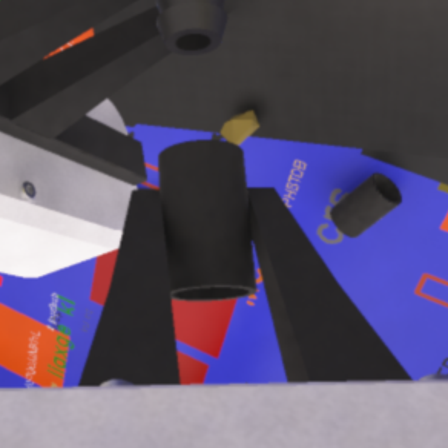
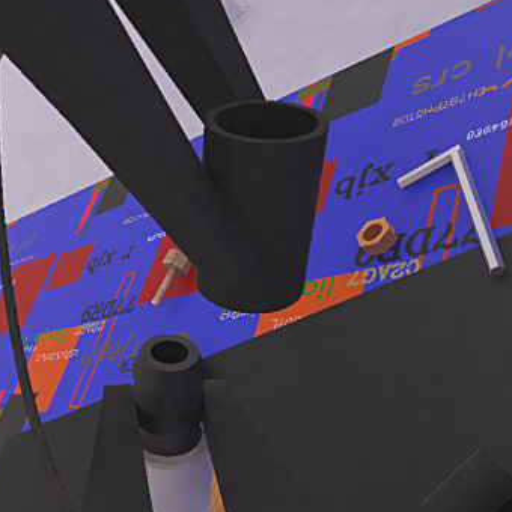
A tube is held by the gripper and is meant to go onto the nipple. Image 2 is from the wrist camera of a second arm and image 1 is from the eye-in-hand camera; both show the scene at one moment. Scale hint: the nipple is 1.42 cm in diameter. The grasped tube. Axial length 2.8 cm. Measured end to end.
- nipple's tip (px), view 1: (193, 42)
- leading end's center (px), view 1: (200, 154)
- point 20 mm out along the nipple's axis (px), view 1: (199, 137)
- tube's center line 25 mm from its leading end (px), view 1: (209, 277)
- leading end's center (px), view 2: (248, 284)
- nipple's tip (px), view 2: (169, 352)
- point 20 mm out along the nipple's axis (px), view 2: (172, 260)
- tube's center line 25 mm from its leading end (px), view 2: (263, 140)
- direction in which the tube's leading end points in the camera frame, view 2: [0.04, 0.83, 0.56]
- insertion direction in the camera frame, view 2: [0.04, 0.82, 0.57]
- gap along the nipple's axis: 18.7 mm
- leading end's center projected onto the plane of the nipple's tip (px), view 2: (239, 371)
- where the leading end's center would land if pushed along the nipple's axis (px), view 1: (195, 72)

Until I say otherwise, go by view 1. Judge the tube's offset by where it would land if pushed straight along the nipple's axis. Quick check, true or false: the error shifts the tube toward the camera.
False

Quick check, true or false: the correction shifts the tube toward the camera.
True
